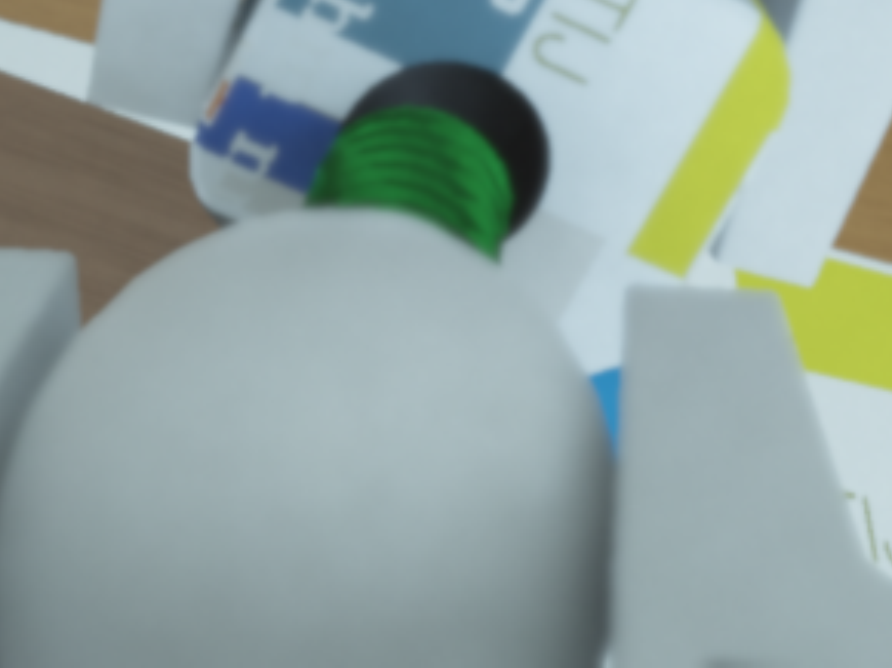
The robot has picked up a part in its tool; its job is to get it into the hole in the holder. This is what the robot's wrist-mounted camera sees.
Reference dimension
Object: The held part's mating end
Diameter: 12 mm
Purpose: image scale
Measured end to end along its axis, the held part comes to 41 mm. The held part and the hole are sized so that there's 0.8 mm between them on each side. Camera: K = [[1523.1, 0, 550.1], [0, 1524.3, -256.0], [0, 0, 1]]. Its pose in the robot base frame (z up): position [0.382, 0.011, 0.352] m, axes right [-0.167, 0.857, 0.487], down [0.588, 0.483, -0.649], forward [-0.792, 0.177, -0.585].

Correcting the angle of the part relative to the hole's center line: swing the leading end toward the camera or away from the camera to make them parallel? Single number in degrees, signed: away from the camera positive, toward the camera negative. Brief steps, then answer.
Leading end at (414, 190)
30 mm back along its center line: (303, 577)
If it were straight, that would be at (412, 546)
The difference has a component of 31.3 px away from the camera
At about 20.85 px/mm, that's 31.3 / 20.85 = 1.5 mm
Its rear end leans asin(1.5 / 30) = 3° that way, so its leading end points toward the camera
=> 3
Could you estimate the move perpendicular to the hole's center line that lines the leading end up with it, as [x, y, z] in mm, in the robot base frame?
[-0.9, 0.9, 1.7]
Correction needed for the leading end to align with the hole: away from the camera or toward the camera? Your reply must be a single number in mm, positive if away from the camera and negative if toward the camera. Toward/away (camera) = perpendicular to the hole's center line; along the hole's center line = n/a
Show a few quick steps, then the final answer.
Leading end at (414, 190), hole at (442, 163)
Gap along the axis ≈ 1.0 mm
Pushed straight in, it lands at (414, 181)
Its miss has a component of 17.8 px away from the camera
Scale that way ≈ 15.01 px/mm
Offset = 17.8 / 15.01 = 1.2 mm
=> -1.2
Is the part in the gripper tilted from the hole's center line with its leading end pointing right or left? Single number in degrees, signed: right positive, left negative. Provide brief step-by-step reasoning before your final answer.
Leading end at (414, 190)
30 mm back along its center line: (303, 577)
If it were straight, that would be at (412, 546)
The difference has a component of 110.3 px left
At about 24.26 px/mm, that's 110.3 / 24.26 = 4.5 mm
Its rear end leans asin(4.5 / 30) = 9° that way, so its leading end points right
=> 9
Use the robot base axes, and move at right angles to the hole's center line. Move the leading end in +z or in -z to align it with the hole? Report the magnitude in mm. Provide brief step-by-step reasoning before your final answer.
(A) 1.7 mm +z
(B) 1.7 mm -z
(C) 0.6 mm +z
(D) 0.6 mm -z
Move right ≈ 1.7 mm, along [-0.24, 0.86, 0.44]
Move away from the camera ≈ -1.2 mm, along [0.41, 0.51, -0.76]
z: 1.7 × 0.44 + -1.2 × -0.76 = 1.7 mm
=> A
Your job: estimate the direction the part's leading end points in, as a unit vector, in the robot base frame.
[-0.93, 0.11, -0.36]
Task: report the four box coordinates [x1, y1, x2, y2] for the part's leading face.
[321, 104, 508, 272]
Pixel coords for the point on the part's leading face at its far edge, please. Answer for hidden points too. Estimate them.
(416, 273)
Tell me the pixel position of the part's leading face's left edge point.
(320, 185)
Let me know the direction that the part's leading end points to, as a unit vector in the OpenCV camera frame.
[0.07, -0.26, 0.96]
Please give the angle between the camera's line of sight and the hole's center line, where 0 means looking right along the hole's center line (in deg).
27 deg
